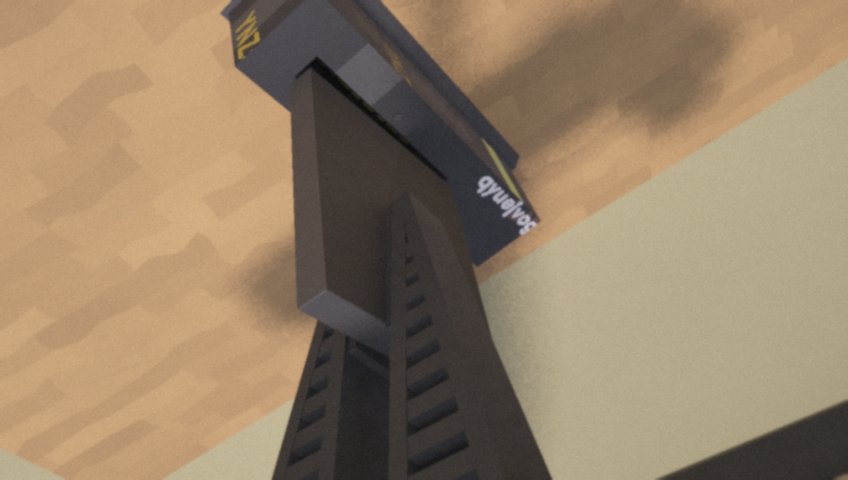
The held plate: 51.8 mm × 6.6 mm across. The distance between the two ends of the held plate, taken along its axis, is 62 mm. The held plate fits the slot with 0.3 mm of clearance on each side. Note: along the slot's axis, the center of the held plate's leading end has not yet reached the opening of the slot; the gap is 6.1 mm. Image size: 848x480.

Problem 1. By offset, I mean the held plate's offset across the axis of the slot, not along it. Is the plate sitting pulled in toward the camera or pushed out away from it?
Pulled in toward the camera, 2.0 mm.
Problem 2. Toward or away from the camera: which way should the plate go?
Away from the camera
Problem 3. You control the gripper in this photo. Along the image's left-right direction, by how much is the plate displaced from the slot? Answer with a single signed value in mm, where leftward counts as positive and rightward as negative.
+0.9 mm
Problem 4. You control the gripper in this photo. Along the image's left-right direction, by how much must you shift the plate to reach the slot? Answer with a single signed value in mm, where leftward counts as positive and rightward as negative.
-0.9 mm
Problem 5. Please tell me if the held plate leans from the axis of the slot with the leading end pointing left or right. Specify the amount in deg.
6.8 deg right
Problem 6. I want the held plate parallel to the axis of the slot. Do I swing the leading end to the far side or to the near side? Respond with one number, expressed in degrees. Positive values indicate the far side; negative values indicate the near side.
2.7
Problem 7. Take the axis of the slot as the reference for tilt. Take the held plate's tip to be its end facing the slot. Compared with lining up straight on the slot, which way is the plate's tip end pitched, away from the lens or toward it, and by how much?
Toward the lens, 2.7°
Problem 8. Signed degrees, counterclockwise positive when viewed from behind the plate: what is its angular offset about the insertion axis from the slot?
+2.2
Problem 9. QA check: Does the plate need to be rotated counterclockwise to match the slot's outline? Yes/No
No
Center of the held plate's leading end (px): [378, 140]
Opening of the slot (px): [378, 132]
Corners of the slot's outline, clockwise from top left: [294, 76], [317, 55], [448, 178], [428, 194]
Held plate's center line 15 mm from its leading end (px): [385, 182]
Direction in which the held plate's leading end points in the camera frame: [-0.15, -0.73, 0.67]
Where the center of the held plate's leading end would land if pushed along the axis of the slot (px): [373, 127]
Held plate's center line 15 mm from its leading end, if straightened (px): [391, 177]
